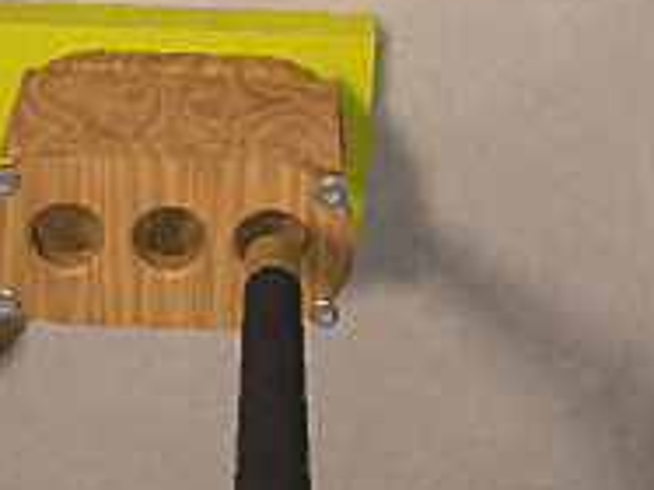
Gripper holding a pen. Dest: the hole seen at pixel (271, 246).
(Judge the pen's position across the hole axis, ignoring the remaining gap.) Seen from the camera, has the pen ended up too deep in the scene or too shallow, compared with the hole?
Too shallow
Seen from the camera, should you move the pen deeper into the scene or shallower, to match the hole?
Deeper
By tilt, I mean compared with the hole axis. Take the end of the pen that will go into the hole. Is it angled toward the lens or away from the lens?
Away from the lens
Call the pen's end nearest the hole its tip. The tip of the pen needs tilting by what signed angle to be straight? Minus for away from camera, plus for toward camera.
+14°
